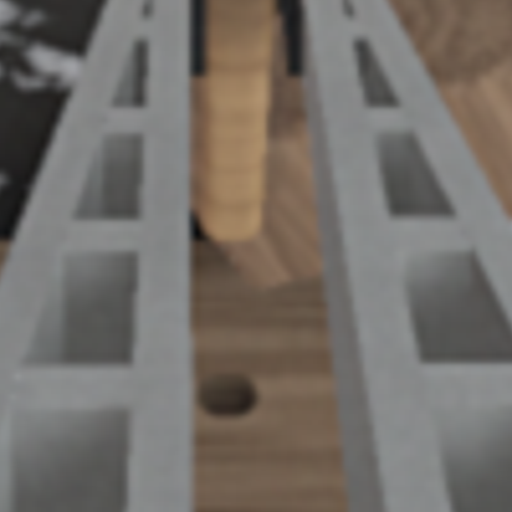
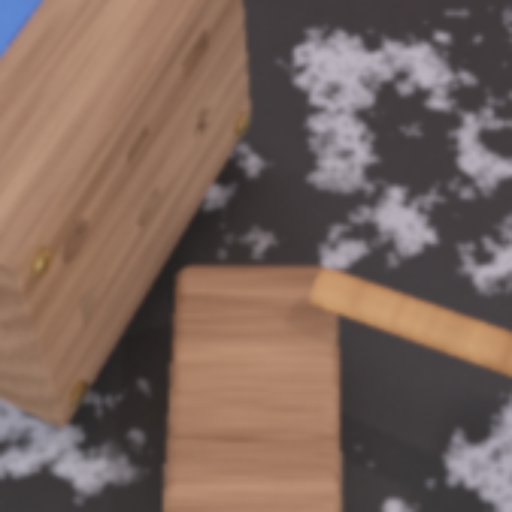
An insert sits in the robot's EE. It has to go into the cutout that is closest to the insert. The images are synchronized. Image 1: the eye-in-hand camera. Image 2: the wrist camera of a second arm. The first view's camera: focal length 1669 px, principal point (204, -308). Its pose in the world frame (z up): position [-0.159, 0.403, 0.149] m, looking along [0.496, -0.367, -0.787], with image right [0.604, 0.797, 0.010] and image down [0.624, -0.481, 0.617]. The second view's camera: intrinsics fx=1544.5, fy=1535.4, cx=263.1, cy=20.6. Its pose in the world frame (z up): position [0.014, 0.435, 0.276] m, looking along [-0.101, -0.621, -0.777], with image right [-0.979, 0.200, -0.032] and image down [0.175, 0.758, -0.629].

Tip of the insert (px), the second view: (318, 285)
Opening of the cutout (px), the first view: (227, 395)

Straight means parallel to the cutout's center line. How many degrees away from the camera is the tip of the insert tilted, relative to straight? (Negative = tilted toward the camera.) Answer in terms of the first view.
5°

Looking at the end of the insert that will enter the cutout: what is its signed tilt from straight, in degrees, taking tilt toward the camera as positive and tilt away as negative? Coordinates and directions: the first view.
-5°
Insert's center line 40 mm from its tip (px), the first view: (237, 29)
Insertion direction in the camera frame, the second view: [-0.90, -0.32, 0.30]
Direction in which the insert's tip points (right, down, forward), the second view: [-0.89, -0.26, 0.37]

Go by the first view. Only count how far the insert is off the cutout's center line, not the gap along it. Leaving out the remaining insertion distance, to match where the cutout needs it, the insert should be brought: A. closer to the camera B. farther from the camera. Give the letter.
A
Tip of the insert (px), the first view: (231, 222)
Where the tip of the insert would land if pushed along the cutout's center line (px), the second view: (150, 215)
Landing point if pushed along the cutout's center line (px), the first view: (227, 374)
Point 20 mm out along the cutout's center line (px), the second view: (244, 246)
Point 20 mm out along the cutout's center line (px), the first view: (229, 311)
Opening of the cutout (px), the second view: (148, 207)
